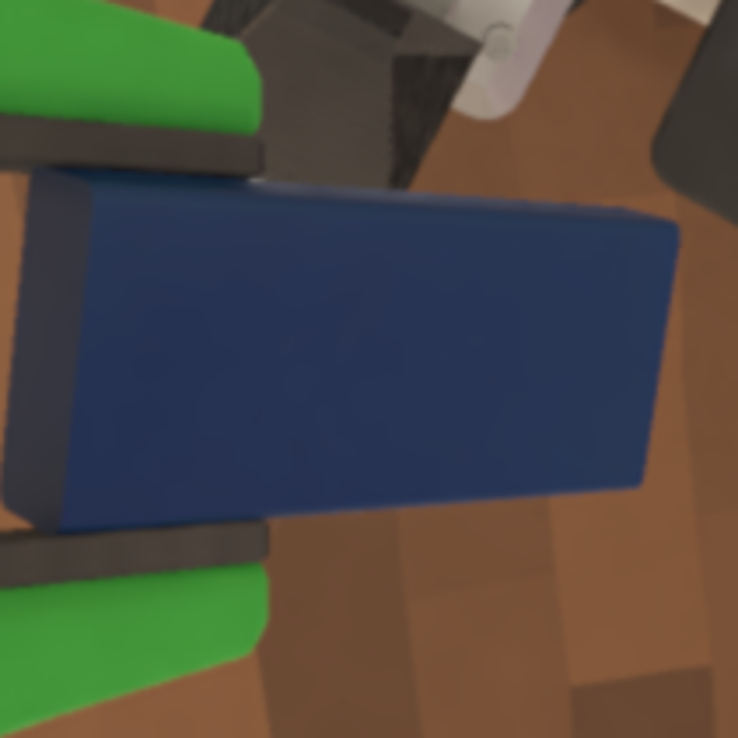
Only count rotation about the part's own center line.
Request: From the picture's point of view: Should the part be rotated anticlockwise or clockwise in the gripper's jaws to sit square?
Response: anticlockwise

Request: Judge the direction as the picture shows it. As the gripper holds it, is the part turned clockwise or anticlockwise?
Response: clockwise

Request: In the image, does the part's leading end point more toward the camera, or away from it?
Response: away

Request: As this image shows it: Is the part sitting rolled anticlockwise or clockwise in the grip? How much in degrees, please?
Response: 13.0° clockwise
